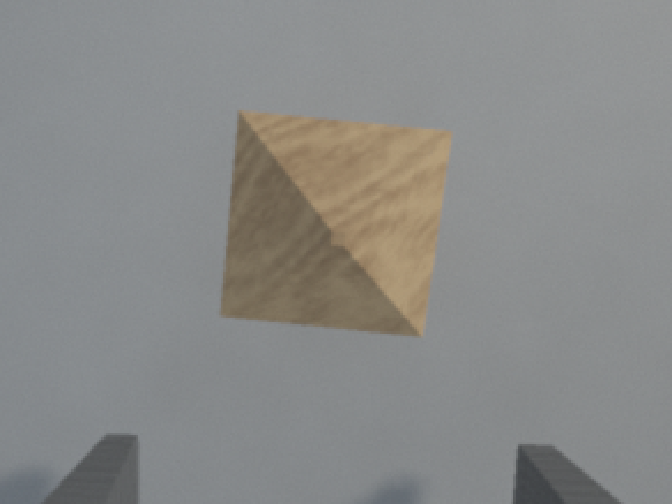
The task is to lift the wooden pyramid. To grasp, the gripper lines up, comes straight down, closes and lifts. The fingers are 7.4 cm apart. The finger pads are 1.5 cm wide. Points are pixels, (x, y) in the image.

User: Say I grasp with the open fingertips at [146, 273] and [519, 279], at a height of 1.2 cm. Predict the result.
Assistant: It slips out of the fingers as they lift.
